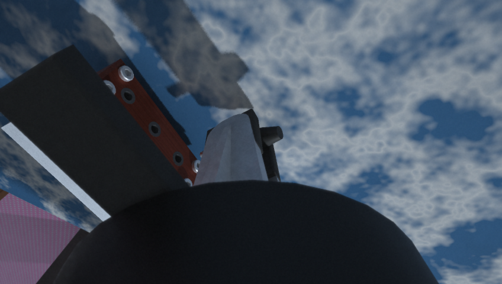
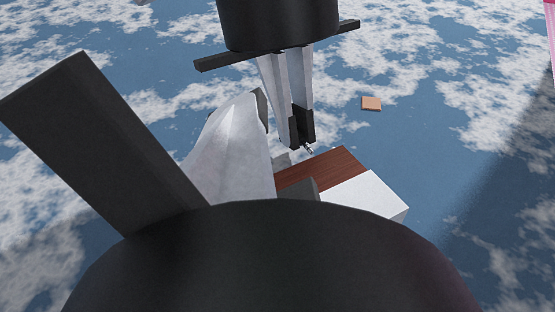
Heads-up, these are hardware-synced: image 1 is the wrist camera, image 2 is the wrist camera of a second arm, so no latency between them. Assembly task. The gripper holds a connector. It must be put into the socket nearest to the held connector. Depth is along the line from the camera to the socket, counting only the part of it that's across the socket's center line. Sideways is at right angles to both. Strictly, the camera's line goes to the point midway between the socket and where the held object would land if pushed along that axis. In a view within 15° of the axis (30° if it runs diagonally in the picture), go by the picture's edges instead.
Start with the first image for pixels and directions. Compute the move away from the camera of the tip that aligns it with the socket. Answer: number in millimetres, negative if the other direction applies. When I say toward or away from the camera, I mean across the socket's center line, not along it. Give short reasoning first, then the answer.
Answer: The first image: tip at [201, 155], socket at [178, 158]
The second image: tip at [312, 153], socket at [319, 164]
Let g be the gap along the axis, d the offset away from the first image's camera, and s the offset downward in the first image
s ≈ 1.4 mm
In the first image it looks 10.2 mm out along the axis: 0.74 g + 0.67 d = 10.2
In the second image it looks 9.0 mm out along the axis: 0.85 g - 0.52 d + 0.01 s = 9.0
Solving: g = 11.9 mm, d = 2.1 mm
Answer: -2.1
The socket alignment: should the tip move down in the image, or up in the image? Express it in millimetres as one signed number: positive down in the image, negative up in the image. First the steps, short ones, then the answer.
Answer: Tip at [201, 155], socket at [178, 158]
Gap along the axis ≈ 11.9 mm
Pushed straight in, it lands at [182, 160]
Its miss has a component of 3.0 px down in the image
Scale that way ≈ 2.16 px/mm
Offset = 3.0 / 2.16 = 1.4 mm
Answer: -1.4
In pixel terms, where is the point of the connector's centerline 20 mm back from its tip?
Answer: [238, 144]
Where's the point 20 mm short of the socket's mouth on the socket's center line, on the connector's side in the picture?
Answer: [212, 149]
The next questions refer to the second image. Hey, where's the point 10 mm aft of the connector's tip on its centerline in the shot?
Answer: [305, 144]
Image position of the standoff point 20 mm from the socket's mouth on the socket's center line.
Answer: [303, 146]
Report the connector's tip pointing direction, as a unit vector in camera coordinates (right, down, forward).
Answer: [0.50, 0.63, -0.60]
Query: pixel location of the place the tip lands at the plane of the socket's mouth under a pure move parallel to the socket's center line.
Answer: [322, 164]
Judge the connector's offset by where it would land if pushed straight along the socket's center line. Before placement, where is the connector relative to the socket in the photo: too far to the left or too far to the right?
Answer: It's too far to the right.
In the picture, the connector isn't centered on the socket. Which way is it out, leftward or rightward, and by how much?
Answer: Rightward, 1.4 mm
